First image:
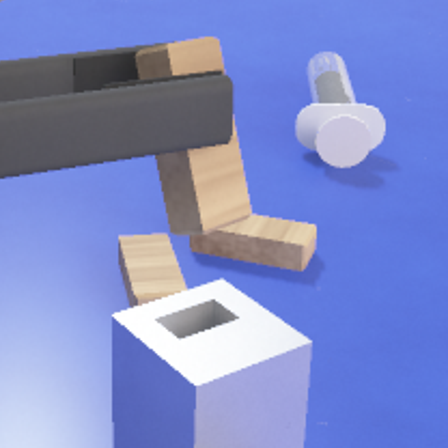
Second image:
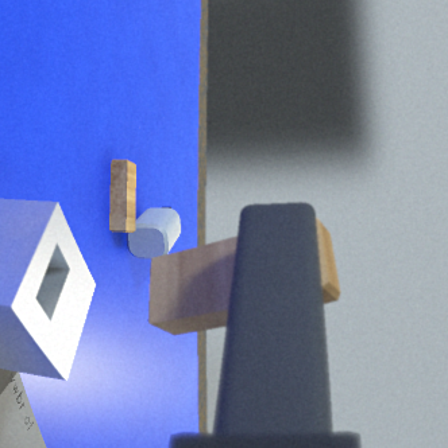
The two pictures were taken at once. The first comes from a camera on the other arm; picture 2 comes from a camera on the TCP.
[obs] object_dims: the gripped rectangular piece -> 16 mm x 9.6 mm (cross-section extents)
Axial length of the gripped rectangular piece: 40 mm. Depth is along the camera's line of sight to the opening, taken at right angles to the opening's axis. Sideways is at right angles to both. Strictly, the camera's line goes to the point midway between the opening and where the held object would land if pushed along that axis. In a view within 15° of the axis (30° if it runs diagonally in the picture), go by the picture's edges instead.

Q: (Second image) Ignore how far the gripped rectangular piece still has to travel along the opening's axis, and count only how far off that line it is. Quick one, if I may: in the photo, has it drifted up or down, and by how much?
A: Down, 2 mm

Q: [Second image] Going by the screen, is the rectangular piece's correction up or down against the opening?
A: The correction is up on the screen.

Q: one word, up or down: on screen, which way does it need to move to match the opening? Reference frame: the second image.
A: up

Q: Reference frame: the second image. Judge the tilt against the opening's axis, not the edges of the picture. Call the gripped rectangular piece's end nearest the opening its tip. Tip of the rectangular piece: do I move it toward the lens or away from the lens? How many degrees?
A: Toward the lens, 18°

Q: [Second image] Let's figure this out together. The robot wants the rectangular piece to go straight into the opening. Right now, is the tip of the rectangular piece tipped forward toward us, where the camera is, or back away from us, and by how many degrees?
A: Back away from us, 18 degrees.

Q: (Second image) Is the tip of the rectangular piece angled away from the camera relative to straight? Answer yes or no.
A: yes

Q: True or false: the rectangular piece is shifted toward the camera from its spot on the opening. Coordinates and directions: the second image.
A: False

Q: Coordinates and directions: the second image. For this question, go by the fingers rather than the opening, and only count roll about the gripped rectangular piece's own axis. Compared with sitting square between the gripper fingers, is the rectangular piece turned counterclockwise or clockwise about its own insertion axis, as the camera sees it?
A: Counterclockwise

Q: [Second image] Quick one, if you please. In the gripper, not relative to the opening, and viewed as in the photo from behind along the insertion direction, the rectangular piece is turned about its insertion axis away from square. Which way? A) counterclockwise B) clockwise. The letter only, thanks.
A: A

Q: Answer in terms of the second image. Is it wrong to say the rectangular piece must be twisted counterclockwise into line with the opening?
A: Yes

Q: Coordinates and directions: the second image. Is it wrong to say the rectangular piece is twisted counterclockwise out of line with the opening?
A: No

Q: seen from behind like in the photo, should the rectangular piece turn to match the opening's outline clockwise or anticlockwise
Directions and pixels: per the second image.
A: clockwise

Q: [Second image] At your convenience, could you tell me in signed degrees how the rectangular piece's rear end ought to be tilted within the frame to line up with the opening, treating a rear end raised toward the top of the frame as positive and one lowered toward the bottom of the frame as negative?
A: -12°

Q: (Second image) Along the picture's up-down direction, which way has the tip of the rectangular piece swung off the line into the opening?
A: Downward

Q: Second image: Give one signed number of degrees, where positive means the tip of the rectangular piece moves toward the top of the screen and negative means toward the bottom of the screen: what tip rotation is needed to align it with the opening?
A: 12
